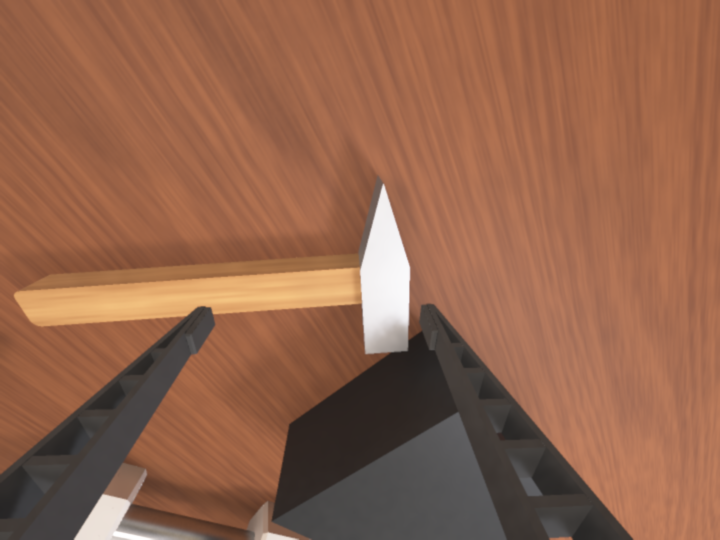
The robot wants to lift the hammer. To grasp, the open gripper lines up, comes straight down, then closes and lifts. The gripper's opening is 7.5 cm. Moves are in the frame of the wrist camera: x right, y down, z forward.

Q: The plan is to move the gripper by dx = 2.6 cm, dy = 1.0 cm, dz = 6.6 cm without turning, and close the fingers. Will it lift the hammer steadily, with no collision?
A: Yes.

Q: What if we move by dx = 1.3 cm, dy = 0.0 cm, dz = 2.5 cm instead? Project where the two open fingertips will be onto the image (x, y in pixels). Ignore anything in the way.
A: (271, 306) and (438, 304)

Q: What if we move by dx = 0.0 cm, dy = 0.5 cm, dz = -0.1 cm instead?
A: (212, 328) and (420, 325)

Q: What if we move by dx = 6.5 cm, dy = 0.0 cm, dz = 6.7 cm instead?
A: (382, 298) and (507, 296)

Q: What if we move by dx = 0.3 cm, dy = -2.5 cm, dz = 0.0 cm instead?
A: (223, 245) and (428, 245)
